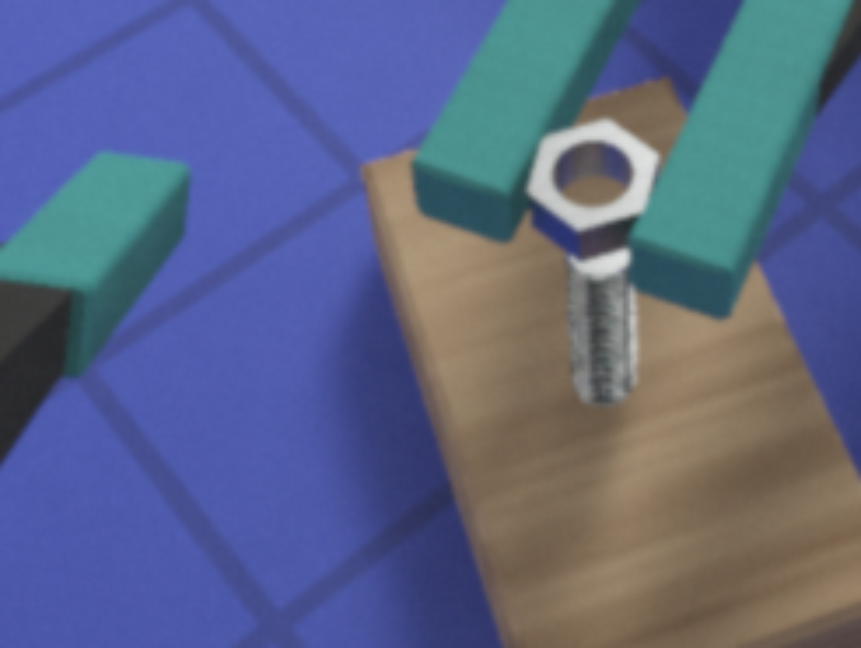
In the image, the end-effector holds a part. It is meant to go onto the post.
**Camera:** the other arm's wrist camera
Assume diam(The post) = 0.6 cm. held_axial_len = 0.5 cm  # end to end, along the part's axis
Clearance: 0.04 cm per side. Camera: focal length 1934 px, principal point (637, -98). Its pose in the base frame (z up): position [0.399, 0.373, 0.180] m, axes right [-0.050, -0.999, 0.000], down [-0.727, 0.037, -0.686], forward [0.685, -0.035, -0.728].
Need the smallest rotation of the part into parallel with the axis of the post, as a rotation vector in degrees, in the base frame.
[1, 0, 0]

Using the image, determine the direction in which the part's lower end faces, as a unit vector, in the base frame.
[-0.01, -0.02, -1.00]

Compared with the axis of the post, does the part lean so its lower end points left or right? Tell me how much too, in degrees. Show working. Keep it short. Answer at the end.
Lower end at (595, 209)
10 mm back along its center line: (590, 137)
If it were straight, that would be at (593, 137)
The difference has a component of 2.8 px left
At about 12.59 px/mm, that's 2.8 / 12.59 = 0.2 mm
Its upper end leans asin(0.2 / 10) = 1° that way, so its lower end points right
Final answer: 1° right

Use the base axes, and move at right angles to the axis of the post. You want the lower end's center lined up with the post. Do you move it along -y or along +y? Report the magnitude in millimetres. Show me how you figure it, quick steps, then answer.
Move right ≈ 0.3 mm, along [-0.01, -1.00, 0.00]
Move farther from the camera ≈ 0.5 mm, along [1.00, -0.01, 0.00]
y: 0.3 × -1.0 + 0.5 × -0.01 = -0.3 mm
Final answer: 0.3 mm -y

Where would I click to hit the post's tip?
(599, 247)

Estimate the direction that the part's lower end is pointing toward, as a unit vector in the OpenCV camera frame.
[0.02, 0.69, 0.72]

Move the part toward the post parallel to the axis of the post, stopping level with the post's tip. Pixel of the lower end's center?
(596, 252)
